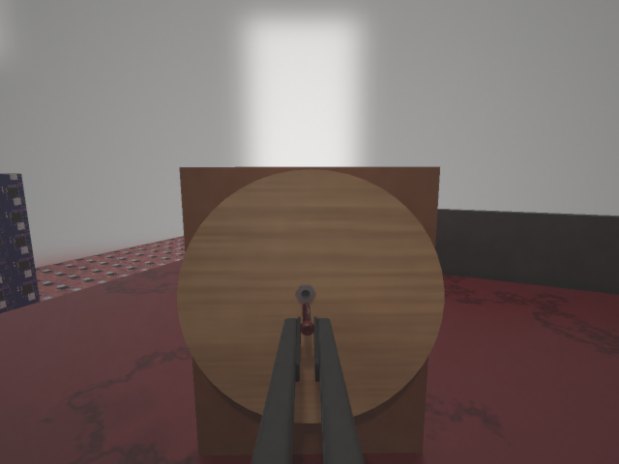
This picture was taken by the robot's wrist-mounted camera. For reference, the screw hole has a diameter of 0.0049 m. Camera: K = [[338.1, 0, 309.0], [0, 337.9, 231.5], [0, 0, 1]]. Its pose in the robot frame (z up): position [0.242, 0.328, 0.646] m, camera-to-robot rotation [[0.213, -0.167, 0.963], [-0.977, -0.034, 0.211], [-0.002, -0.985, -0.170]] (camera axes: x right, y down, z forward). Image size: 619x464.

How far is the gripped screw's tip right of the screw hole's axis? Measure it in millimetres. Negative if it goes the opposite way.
+0.1
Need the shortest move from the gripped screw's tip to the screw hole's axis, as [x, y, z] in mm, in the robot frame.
[0.0, 0.1, 2.6]
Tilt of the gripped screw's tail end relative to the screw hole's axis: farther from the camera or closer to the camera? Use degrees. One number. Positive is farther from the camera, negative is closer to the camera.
+8.6
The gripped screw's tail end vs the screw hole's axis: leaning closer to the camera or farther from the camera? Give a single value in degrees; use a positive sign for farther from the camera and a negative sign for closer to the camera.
+8.6
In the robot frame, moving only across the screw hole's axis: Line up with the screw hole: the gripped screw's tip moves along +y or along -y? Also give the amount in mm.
0.1 mm +y
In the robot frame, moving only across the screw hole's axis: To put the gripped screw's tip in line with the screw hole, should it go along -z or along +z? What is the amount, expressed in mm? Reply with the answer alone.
2.6 mm +z
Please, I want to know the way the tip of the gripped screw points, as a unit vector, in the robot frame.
[0.96, 0.25, 0.15]
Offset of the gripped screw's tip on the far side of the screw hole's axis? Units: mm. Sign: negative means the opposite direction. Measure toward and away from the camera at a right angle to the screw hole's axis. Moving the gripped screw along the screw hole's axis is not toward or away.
+2.6
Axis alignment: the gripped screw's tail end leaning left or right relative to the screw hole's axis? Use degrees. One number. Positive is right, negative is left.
+1.6
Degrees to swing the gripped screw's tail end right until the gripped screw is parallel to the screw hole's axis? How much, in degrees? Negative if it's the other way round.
-1.6
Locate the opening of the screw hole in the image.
(305, 294)
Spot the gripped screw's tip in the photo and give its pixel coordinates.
(305, 305)
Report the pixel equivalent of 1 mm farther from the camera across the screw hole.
1.8
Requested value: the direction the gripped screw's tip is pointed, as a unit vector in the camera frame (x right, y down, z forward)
[-0.04, -0.31, 0.95]
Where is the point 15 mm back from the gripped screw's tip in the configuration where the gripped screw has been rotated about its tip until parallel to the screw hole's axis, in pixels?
(306, 318)
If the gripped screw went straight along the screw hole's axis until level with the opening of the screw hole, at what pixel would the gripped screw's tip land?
(305, 298)
